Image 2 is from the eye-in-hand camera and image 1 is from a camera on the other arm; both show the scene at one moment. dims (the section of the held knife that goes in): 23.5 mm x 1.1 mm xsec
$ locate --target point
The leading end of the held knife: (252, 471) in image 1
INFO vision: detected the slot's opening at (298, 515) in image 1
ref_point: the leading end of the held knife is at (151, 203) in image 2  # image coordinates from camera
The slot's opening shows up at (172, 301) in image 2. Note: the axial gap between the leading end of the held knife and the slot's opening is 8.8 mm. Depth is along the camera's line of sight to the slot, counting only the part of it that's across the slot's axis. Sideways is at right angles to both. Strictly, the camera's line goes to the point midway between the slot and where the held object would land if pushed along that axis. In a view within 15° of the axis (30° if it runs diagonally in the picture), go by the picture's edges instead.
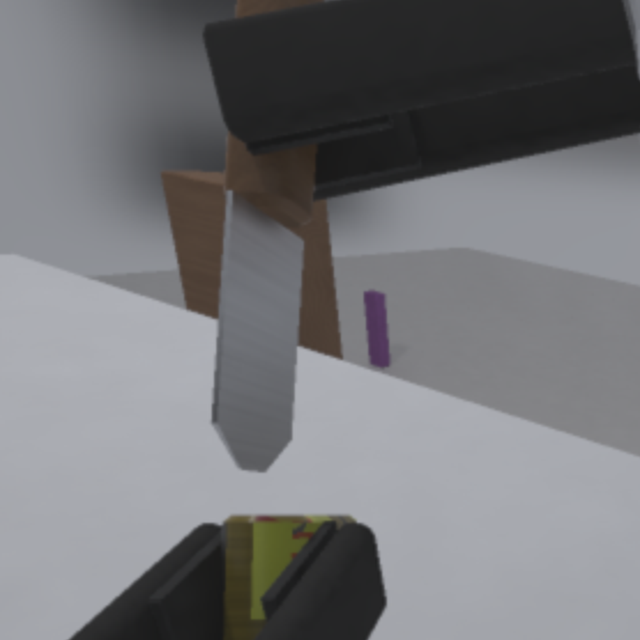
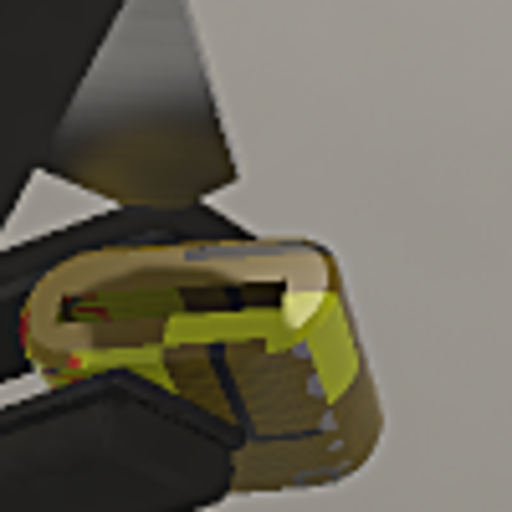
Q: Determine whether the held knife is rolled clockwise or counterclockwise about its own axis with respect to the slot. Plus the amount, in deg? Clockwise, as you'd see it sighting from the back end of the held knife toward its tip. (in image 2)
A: Clockwise, 6.8°
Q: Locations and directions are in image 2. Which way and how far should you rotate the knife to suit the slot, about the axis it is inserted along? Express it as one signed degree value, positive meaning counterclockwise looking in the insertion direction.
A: +6.8°
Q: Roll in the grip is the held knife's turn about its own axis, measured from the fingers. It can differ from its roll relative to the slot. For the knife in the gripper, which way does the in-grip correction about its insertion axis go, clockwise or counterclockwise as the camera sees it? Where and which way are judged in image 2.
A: counterclockwise
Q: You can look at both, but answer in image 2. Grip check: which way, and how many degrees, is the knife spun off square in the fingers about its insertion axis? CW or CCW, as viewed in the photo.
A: CW 4.5°
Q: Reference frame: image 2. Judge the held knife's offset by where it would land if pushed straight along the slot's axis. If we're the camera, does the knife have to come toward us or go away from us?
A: toward us
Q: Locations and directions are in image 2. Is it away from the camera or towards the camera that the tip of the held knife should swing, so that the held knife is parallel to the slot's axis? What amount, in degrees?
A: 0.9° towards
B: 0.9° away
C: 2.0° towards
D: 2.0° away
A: C
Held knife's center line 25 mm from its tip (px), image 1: (259, 349)
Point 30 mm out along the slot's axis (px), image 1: (301, 370)
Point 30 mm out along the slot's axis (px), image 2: (111, 166)
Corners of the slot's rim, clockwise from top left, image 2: (62, 295), (288, 279), (282, 308), (53, 324)
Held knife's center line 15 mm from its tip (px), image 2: (125, 137)
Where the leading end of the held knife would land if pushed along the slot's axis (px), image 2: (168, 241)
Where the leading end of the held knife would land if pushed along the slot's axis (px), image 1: (250, 515)
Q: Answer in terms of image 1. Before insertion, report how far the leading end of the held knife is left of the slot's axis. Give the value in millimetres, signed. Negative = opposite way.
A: 8.2
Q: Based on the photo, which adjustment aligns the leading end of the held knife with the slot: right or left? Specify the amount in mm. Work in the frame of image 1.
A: Right, 8.2 mm
